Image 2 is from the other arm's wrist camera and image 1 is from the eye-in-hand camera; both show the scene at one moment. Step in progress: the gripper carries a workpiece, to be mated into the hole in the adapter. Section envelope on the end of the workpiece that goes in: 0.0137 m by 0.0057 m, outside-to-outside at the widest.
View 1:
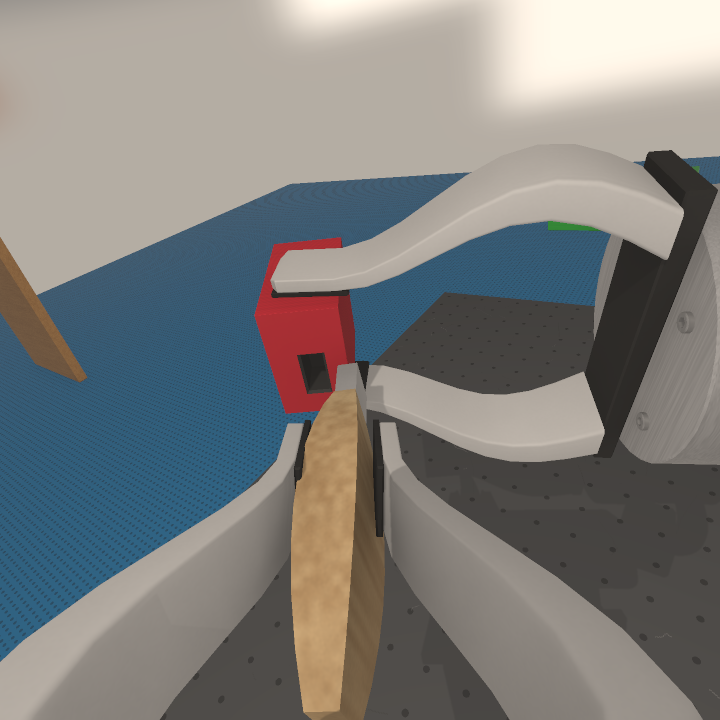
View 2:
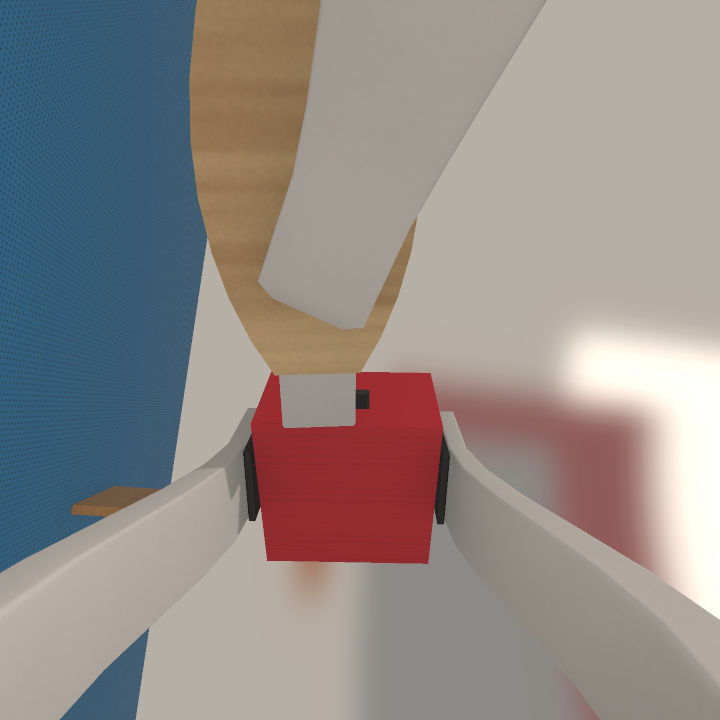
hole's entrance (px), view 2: x=333, y=398
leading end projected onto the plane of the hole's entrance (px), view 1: x=352, y=375
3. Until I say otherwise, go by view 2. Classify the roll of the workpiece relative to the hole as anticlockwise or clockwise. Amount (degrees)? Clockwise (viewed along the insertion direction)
anticlockwise, 6°
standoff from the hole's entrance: 2 mm
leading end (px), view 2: x=319, y=419
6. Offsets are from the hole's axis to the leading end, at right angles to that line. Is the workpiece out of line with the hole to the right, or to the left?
left
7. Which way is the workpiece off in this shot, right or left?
It's off to the left.
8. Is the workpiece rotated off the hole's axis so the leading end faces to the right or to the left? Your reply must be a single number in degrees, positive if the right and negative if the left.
0
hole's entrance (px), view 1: x=315, y=374
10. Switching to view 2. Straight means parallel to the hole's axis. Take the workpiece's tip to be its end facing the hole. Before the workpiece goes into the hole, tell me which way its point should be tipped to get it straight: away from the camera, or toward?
Away
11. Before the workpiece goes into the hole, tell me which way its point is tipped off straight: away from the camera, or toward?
Toward
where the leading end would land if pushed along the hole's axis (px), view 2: x=319, y=427
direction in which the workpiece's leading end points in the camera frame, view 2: [-0.01, 0.91, 0.42]
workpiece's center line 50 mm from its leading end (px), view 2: x=310, y=135
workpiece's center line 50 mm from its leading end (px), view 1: x=343, y=547
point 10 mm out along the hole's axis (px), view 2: x=332, y=357
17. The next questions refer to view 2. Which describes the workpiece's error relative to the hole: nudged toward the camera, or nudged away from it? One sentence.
It's nudged toward the camera.
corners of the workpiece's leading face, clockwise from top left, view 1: x=338, y=365, x=357, y=362, x=366, y=394, x=348, y=396
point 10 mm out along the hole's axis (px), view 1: x=313, y=399
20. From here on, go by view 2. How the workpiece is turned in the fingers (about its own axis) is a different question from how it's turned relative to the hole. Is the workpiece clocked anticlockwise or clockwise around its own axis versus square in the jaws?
anticlockwise
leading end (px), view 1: x=352, y=380
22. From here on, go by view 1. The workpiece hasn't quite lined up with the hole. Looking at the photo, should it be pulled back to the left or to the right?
It should be pulled back to the left.
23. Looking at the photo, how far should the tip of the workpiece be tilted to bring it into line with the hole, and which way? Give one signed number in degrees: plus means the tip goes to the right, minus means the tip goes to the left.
-2°
